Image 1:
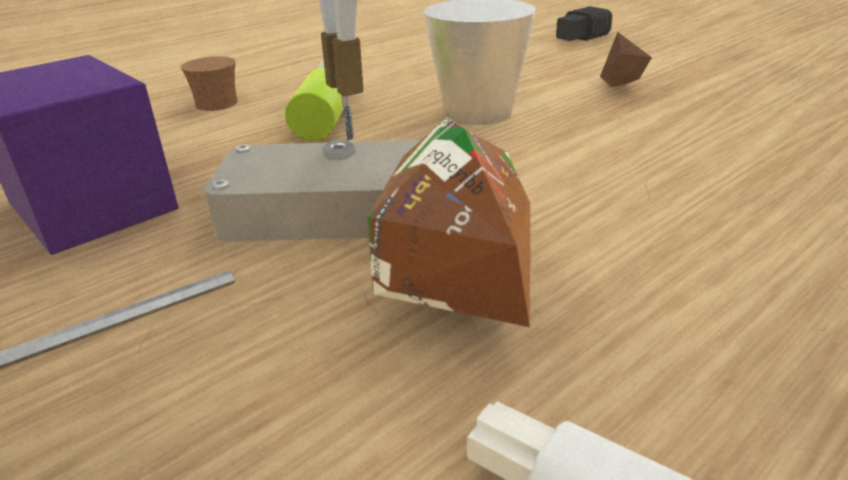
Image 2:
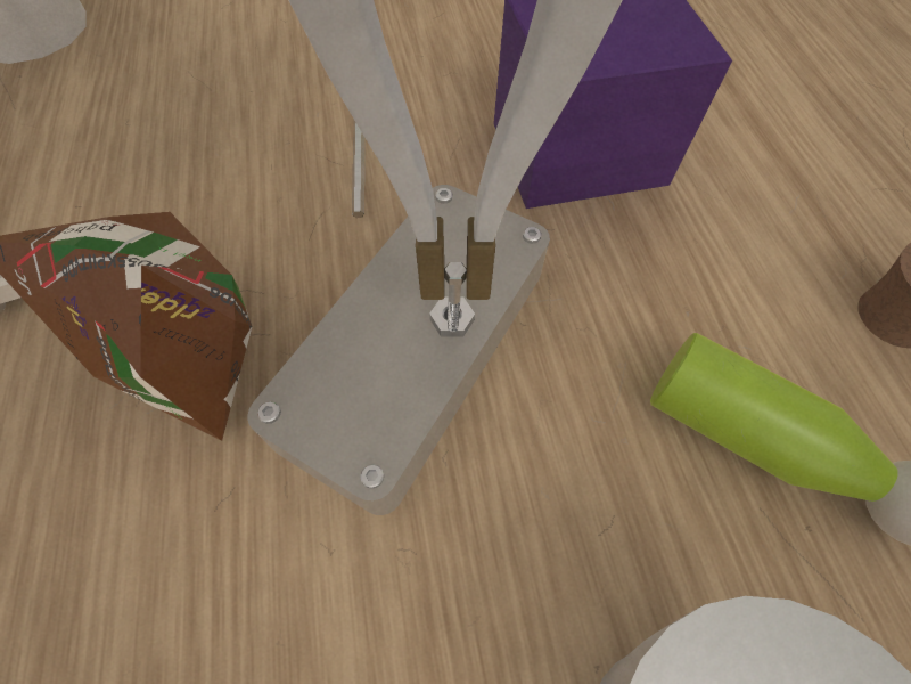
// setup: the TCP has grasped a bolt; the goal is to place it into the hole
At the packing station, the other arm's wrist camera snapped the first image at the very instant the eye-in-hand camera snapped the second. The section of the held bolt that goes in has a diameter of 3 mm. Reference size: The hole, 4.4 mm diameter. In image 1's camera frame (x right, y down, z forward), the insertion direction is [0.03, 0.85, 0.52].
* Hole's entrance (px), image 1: (338, 145)
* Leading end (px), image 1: (350, 139)
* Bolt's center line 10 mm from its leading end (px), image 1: (347, 113)
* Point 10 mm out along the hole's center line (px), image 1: (335, 120)
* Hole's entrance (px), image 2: (452, 313)
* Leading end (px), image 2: (453, 327)
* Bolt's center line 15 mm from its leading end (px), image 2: (454, 294)
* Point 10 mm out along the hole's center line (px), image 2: (452, 292)
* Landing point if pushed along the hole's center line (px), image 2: (452, 330)
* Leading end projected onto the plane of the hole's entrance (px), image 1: (350, 142)
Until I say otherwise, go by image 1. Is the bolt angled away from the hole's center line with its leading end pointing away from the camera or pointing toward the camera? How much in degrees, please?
1 deg toward
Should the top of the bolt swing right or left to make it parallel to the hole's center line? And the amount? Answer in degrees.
1 deg right
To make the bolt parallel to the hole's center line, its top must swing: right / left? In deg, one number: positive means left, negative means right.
-1
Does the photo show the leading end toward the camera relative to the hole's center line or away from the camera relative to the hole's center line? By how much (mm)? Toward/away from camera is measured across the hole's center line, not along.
2.1 mm away
